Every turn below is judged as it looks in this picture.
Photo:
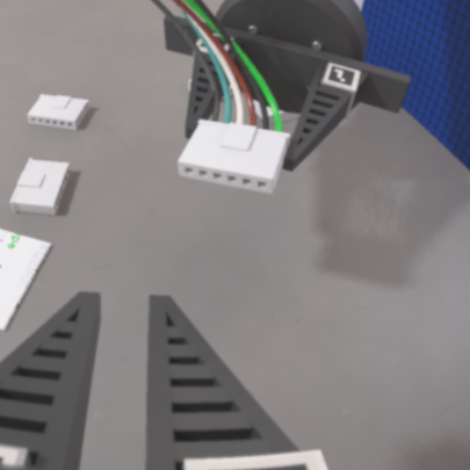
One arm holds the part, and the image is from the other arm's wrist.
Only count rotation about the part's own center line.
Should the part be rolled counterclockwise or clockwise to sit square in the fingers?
Clockwise
